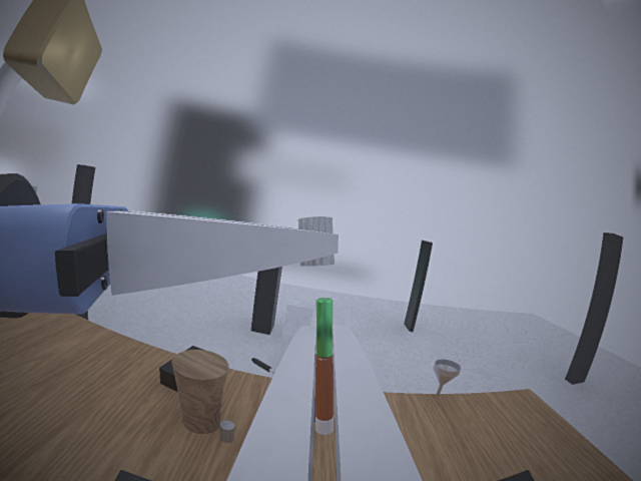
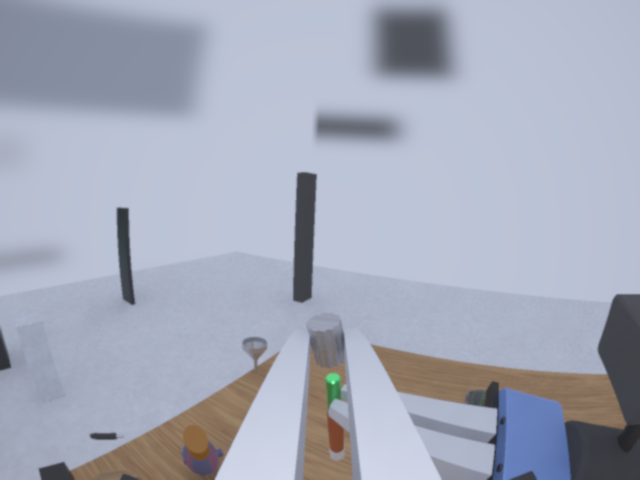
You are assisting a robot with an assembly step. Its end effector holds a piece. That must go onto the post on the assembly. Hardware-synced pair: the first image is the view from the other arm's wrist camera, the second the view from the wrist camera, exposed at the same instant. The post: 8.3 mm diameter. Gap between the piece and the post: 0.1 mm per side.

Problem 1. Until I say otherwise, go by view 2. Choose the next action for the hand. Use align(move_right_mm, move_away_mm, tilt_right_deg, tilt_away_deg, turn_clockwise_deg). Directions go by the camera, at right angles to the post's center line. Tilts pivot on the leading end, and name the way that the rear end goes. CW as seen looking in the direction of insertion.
align(0.6, 3.6, 6, 0, 0)
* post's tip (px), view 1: [324, 299]
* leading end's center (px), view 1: [317, 264]
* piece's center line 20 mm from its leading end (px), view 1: [315, 223]
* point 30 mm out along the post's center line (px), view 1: [324, 238]
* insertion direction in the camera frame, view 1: [0.00, 1.00, 0.03]
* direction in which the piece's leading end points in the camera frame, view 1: [0.05, 1.00, -0.05]
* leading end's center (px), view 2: [330, 357]
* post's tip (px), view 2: [332, 377]
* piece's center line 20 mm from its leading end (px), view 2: [324, 325]
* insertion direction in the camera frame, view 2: [0.06, 0.97, 0.25]
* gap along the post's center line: 17.3 mm
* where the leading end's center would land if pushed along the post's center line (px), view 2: [332, 381]
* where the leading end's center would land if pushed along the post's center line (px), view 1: [317, 299]
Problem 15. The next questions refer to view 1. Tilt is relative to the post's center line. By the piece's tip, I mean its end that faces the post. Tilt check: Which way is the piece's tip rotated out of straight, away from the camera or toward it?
The tip is rotated 4.8° toward the camera.
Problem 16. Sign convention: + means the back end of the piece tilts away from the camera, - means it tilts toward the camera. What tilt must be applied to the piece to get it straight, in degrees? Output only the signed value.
-4.8
